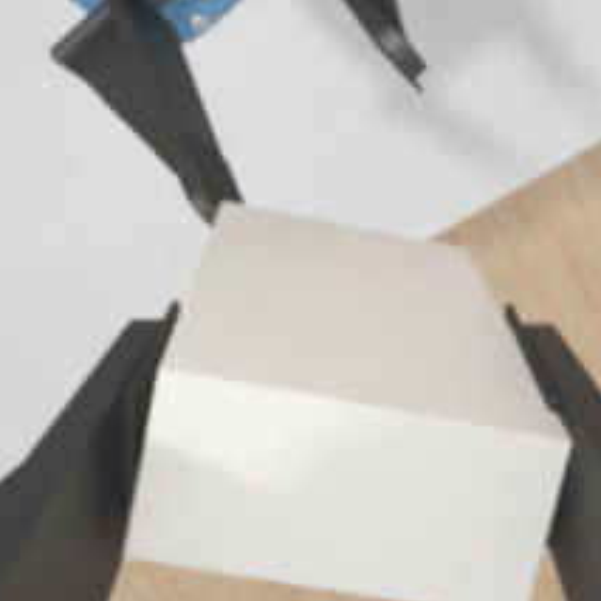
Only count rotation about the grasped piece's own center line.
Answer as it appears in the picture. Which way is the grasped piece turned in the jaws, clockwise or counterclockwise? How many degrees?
clockwise, 11 deg
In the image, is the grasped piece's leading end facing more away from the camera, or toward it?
away
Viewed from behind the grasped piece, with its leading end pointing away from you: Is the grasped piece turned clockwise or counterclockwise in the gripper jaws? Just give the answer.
clockwise
